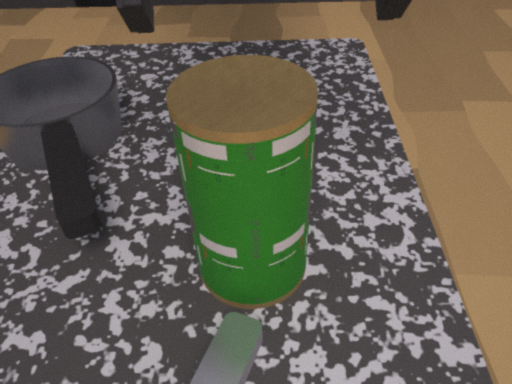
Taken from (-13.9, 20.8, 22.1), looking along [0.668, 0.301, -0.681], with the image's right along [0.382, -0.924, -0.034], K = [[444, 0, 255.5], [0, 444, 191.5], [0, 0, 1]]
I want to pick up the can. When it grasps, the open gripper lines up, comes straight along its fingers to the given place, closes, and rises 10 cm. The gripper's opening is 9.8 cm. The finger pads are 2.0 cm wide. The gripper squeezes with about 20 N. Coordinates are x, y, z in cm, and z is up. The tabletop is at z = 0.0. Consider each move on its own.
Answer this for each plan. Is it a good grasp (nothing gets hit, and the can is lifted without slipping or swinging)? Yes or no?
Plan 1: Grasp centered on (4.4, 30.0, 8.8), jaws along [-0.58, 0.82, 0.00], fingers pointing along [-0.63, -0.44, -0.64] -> No
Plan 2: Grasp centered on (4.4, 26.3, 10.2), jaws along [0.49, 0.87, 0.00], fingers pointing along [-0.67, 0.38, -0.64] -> No
